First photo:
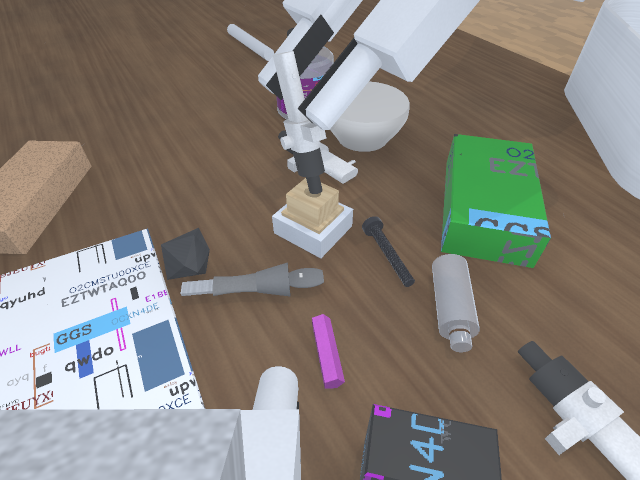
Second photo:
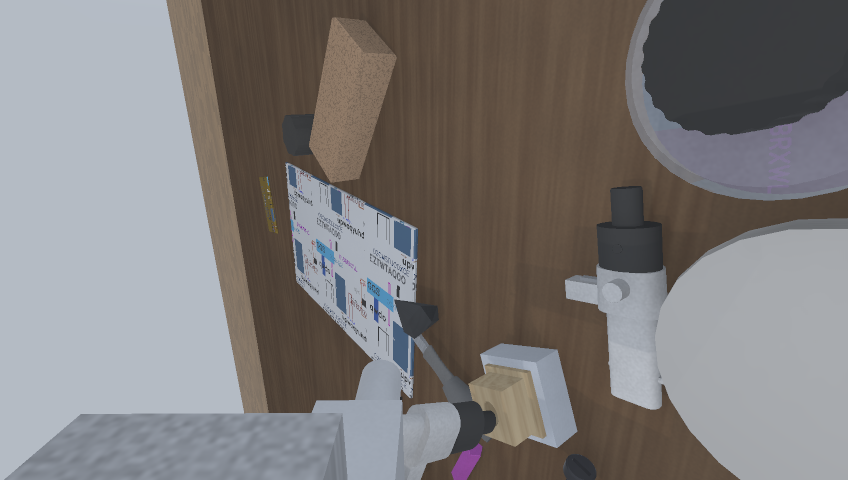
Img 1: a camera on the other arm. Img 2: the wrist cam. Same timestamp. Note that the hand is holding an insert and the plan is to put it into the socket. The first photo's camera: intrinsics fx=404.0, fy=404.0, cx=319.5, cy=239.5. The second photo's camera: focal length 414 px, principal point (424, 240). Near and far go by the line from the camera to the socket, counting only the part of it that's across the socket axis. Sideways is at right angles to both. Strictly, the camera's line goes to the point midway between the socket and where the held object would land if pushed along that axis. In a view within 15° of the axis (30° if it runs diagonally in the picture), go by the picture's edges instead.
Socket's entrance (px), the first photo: (312, 192)
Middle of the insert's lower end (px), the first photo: (316, 191)
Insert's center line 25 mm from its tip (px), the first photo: (302, 134)
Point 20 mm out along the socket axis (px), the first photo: (311, 153)
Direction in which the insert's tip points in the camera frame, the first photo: [0.22, 0.86, 0.46]
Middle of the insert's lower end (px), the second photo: (489, 421)
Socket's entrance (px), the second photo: (490, 413)
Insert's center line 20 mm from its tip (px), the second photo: (443, 430)
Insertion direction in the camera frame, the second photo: [0.79, -0.21, 0.57]
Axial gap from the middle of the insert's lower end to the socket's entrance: 1 mm
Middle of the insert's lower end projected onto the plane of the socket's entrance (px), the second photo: (492, 419)
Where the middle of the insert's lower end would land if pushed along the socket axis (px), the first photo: (316, 193)
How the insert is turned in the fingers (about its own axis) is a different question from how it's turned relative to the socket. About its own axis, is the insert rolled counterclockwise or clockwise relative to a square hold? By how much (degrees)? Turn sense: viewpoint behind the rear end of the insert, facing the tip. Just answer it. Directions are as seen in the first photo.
7° clockwise
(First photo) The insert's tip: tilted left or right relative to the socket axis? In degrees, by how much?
12° right
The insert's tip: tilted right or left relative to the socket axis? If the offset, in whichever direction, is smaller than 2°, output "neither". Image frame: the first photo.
Right
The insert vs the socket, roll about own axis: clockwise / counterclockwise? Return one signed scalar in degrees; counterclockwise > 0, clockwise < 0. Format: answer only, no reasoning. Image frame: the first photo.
-27
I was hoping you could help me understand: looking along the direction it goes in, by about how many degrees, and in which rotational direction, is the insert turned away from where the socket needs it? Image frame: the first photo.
27° clockwise
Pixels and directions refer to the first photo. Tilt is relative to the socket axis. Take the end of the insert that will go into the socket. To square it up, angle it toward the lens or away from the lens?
Away from the lens
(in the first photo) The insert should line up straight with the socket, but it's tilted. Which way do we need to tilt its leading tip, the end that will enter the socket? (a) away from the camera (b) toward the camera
a
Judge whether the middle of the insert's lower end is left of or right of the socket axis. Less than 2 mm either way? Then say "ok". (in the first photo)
ok
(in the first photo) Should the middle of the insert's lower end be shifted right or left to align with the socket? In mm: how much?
2 mm left
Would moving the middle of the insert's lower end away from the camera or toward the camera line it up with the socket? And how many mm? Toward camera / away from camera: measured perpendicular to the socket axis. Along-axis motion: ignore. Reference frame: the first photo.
1 mm away
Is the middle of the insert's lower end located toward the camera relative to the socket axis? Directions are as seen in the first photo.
Yes
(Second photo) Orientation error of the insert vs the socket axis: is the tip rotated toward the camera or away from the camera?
Away
